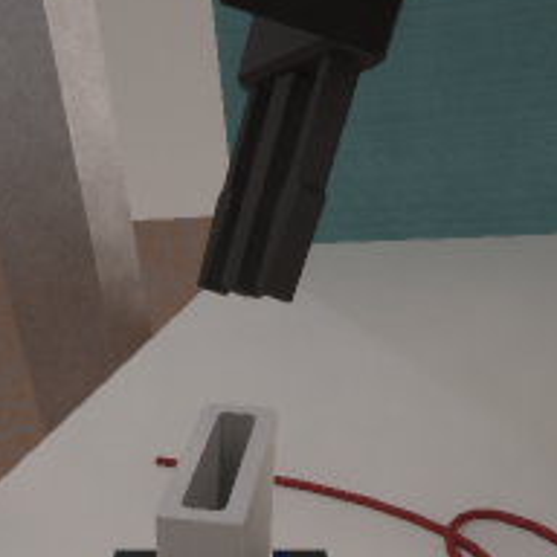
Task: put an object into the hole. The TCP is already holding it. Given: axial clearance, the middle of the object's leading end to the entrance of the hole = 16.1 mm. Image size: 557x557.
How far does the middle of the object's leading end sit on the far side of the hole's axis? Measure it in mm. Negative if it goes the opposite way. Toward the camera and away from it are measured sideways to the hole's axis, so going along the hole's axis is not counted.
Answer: 16.5

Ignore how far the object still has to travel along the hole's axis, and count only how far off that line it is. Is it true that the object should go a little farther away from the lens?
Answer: No

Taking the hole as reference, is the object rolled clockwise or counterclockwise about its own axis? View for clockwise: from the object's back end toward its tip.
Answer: counterclockwise

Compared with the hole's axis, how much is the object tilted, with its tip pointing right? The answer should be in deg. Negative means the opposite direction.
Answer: -16

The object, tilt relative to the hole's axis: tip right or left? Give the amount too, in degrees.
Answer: left, 16 deg

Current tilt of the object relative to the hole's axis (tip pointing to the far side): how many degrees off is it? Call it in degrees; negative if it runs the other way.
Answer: -22

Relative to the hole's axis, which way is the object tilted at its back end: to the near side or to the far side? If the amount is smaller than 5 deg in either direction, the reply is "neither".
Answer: far side

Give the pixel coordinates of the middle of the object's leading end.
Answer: [240, 293]

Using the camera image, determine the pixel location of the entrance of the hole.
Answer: [222, 456]

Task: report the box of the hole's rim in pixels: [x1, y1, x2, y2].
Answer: [178, 411, 258, 511]

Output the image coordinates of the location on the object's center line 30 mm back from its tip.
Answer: [308, 54]

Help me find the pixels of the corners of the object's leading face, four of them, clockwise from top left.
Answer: [195, 286], [262, 292], [293, 303], [222, 295]

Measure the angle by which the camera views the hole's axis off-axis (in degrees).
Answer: 63 deg

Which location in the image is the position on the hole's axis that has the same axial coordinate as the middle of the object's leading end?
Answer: [222, 336]

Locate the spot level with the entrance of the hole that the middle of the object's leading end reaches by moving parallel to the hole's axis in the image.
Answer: [238, 404]

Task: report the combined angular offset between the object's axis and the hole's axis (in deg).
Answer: 27 deg
